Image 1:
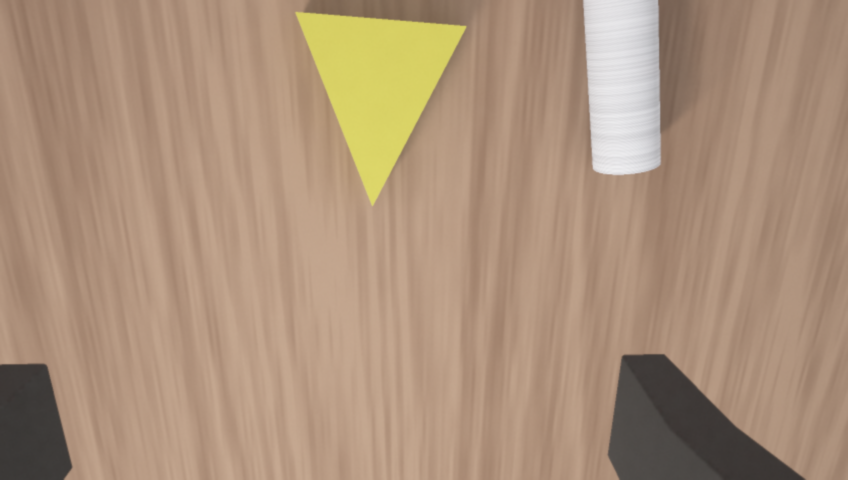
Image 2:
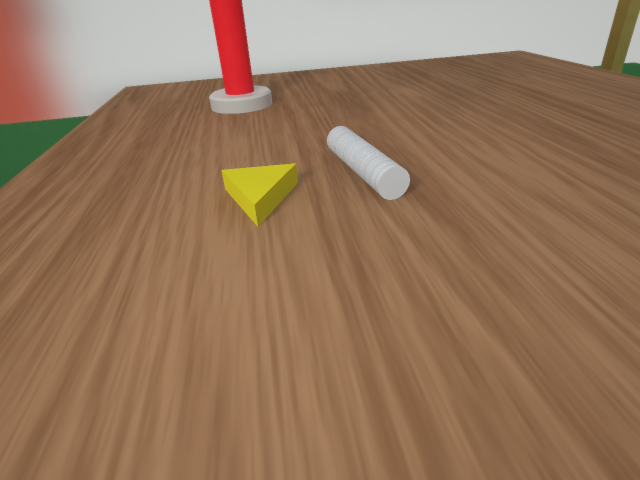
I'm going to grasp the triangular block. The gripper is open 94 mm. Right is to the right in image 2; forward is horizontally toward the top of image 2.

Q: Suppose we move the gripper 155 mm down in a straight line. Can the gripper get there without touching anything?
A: Yes.
